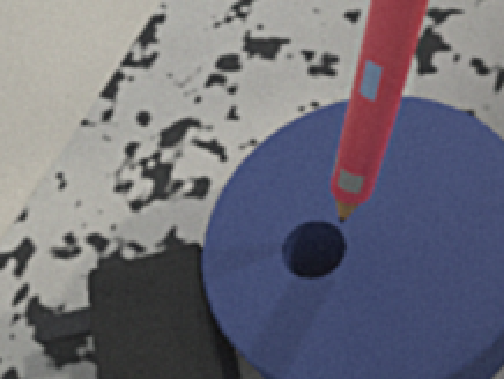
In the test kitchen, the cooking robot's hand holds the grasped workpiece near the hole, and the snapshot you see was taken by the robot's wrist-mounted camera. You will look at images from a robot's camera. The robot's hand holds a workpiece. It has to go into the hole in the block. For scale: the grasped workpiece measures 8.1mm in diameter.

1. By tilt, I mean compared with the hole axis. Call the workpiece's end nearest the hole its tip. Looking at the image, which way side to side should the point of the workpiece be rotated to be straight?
Right

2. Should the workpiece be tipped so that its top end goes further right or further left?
left

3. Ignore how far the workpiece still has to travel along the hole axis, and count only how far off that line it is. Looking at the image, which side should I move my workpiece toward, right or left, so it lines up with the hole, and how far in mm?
Left, 7.4 mm

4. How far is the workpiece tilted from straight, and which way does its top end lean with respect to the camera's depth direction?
5 degrees, top end toward the camera

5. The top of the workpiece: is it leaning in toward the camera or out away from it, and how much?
In toward the camera, 5 degrees

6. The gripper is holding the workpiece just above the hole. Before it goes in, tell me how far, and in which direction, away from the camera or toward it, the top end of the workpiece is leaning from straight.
5 degrees, toward the camera
